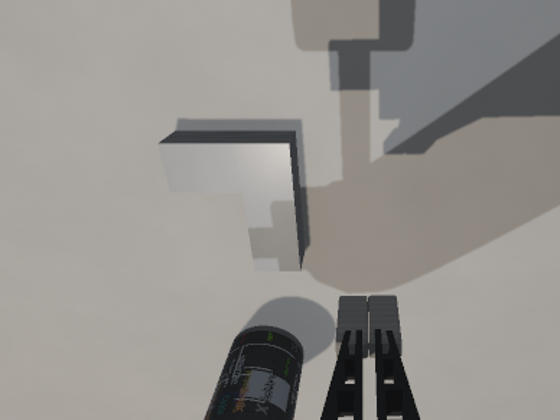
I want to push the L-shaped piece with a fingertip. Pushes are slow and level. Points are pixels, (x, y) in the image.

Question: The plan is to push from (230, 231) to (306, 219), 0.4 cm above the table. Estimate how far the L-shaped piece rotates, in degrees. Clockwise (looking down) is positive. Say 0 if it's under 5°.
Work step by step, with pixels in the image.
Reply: In the image, it goes mostly right.
The center of mass is at (253, 190). Projected to the push's height, it's at (256, 185).
The push's line passes below the center of mass.
Pushing right, below the center of mass, turns it counterclockwise.
Answer: -44
